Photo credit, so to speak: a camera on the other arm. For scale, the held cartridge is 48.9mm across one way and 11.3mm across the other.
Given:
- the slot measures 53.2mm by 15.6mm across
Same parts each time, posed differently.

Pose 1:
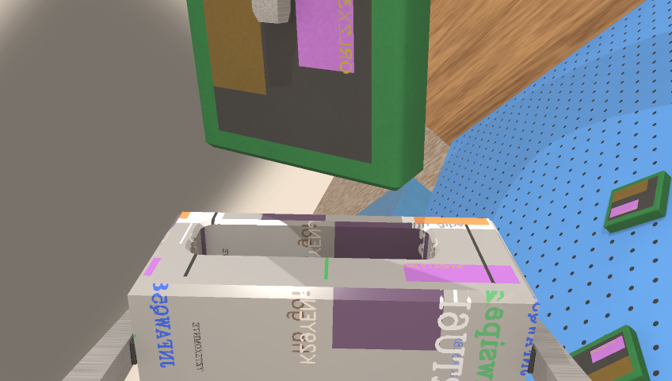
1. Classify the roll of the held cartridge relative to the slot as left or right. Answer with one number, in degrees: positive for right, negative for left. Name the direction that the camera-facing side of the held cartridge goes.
-33
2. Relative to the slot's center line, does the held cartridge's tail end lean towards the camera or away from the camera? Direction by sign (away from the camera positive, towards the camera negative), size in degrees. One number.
-3
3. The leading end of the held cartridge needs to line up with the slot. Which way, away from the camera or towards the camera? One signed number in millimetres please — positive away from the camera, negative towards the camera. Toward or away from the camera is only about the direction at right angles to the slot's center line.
0.9
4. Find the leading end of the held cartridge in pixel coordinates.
(306, 159)

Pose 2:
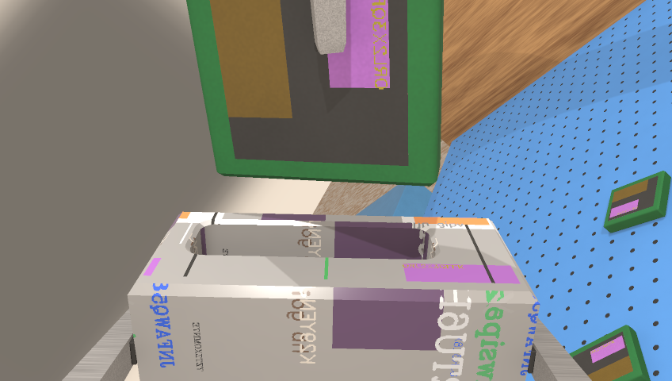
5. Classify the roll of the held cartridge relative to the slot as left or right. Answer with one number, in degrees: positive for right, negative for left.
-13
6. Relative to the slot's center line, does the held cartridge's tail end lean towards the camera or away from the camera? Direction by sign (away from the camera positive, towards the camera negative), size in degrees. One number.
-4
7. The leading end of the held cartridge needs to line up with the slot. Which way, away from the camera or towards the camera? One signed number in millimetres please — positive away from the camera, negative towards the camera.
-4.8
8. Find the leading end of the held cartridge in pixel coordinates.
(326, 172)

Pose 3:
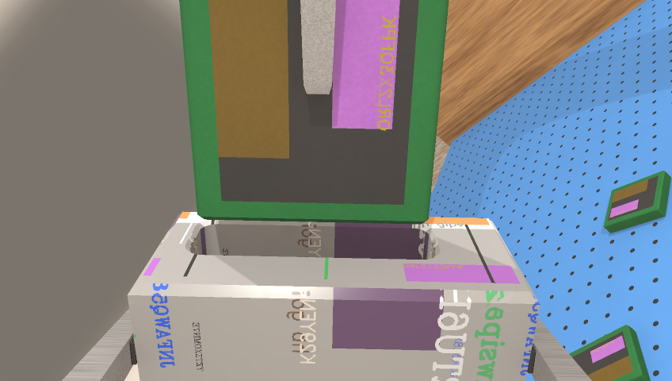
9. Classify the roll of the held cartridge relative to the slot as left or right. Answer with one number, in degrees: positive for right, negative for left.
0
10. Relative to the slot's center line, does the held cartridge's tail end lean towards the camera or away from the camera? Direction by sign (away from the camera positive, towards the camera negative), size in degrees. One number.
0
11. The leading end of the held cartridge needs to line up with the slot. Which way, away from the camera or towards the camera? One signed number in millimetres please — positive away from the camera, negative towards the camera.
0.0
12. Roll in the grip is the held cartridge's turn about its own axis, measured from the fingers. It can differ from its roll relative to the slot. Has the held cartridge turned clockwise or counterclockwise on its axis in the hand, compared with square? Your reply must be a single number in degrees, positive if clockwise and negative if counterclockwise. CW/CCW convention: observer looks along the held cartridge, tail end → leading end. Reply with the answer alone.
0
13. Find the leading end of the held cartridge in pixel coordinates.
(313, 213)

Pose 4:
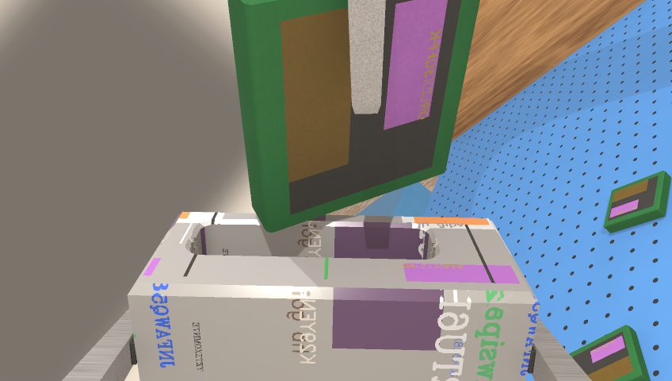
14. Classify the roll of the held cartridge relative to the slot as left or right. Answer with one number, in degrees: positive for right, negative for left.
28
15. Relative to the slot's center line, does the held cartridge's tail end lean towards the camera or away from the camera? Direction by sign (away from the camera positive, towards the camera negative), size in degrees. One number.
-20
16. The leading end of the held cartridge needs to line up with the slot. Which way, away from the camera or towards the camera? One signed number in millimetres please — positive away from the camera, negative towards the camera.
-15.6
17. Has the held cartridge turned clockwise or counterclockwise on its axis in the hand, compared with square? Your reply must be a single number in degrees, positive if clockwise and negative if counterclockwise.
-28
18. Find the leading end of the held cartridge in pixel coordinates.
(352, 190)

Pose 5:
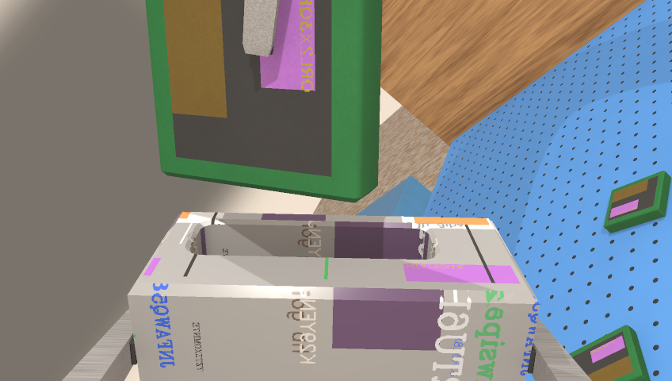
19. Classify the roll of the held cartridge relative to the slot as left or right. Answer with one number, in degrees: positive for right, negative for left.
-25
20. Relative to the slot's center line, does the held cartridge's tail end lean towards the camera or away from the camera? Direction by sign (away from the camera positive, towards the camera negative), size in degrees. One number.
6
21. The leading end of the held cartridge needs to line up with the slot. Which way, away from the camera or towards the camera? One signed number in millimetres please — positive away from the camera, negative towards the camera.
-1.6
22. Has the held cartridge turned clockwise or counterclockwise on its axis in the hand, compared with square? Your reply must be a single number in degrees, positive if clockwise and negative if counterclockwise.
25
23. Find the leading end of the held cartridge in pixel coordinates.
(264, 183)

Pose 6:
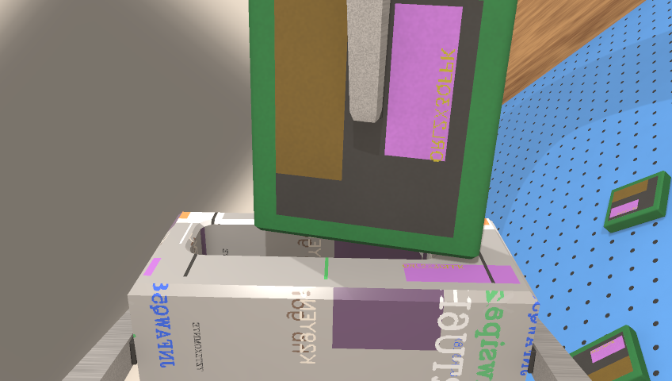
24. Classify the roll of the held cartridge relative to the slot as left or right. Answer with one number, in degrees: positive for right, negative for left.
-13
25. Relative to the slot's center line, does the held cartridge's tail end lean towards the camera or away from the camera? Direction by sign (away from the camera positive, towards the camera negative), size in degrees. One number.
0
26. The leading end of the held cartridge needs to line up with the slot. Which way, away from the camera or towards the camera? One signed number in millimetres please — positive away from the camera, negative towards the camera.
0.4
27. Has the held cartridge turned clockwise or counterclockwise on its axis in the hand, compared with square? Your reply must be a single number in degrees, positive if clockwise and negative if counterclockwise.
-7
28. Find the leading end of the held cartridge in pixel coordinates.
(365, 235)

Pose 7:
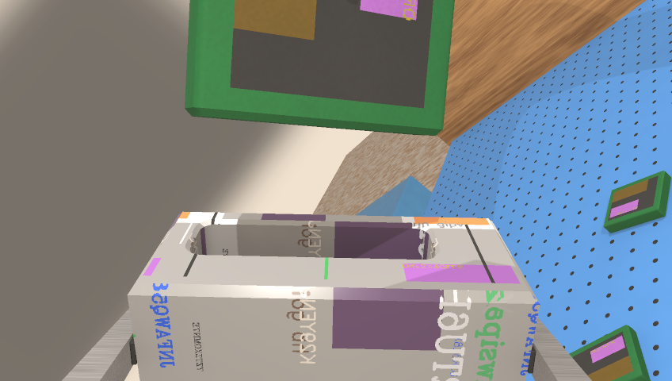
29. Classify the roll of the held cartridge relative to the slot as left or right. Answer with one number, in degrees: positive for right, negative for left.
24
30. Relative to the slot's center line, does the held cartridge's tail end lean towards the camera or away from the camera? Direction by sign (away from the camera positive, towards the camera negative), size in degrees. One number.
17
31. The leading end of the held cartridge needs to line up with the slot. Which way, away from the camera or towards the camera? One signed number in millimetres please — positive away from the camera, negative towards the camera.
9.2
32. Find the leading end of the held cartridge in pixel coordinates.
(320, 126)

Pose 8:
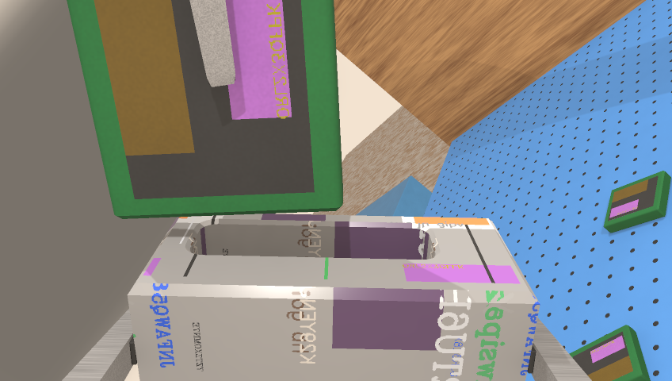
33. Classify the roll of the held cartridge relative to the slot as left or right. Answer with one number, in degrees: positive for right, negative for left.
-1
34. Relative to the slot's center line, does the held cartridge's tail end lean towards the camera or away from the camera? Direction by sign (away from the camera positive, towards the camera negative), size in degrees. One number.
1
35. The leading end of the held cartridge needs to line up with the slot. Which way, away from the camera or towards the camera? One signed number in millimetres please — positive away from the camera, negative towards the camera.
-3.0
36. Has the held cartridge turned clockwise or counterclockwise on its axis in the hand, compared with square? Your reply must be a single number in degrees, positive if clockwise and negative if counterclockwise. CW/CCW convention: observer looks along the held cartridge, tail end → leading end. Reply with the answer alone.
15
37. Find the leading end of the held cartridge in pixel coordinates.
(232, 206)
